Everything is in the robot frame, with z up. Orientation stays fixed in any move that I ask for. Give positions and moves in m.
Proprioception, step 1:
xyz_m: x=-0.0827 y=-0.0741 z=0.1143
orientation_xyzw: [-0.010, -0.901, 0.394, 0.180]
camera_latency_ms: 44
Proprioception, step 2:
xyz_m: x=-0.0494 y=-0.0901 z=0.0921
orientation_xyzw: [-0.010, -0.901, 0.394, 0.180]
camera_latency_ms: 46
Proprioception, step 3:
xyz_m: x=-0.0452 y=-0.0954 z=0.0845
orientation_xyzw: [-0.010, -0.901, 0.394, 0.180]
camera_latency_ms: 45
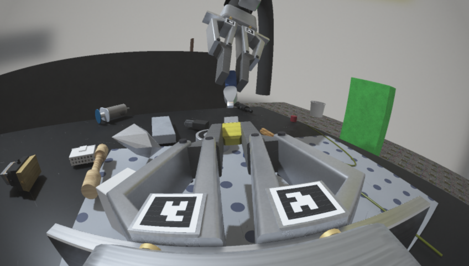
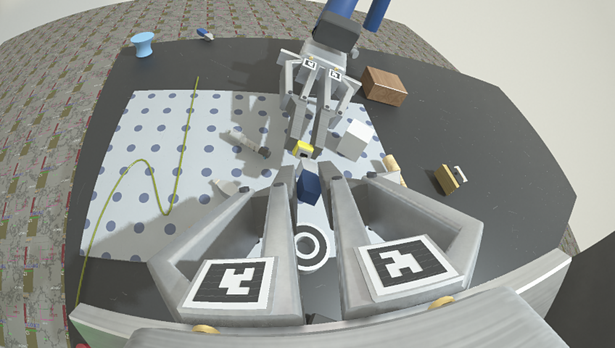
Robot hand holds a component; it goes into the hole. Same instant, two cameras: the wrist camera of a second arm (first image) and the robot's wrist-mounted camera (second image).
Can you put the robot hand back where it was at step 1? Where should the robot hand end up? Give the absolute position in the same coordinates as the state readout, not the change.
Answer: x=-0.0827 y=-0.0741 z=0.1143
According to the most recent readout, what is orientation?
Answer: [-0.010, -0.901, 0.394, 0.180]
